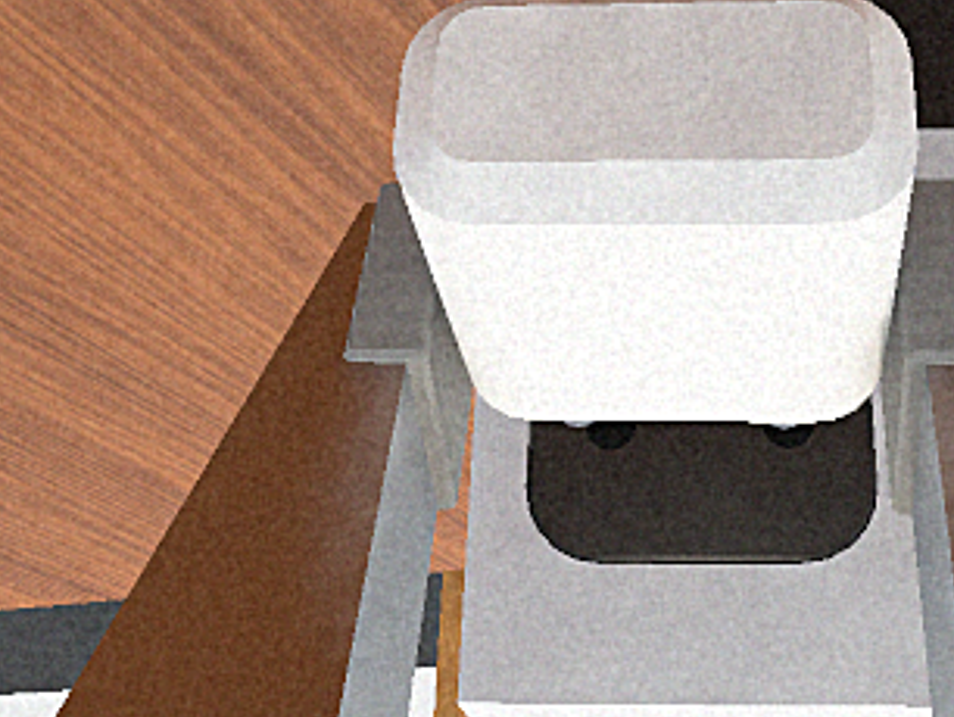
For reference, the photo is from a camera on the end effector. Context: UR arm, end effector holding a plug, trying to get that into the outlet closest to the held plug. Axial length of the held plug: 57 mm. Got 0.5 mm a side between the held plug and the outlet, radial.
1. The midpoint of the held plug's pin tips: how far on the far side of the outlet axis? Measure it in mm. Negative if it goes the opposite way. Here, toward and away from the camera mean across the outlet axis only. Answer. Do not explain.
-6

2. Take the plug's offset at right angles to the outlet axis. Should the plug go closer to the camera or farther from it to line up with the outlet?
Farther

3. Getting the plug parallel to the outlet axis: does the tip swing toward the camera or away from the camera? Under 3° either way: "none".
none

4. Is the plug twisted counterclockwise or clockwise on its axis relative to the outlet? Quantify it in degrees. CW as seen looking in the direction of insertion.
1° clockwise

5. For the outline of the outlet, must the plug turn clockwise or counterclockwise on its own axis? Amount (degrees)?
1° counterclockwise

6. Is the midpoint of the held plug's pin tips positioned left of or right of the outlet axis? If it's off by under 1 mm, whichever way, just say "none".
left

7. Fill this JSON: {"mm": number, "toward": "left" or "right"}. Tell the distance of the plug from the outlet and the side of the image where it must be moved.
{"mm": 2, "toward": "right"}

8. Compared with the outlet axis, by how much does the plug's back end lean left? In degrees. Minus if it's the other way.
-1

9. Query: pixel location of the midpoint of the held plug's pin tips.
[681, 407]

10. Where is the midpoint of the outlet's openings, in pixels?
[698, 424]

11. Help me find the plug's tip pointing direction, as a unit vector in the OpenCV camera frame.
[0.10, 0.54, 0.84]

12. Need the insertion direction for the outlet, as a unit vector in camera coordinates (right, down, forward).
[0.12, 0.52, 0.85]

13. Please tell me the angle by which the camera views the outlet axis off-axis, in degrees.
20

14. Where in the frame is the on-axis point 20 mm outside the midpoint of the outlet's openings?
[689, 354]

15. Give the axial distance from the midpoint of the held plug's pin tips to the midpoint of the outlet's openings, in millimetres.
23

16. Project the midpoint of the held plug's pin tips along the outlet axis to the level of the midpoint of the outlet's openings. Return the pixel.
[693, 485]
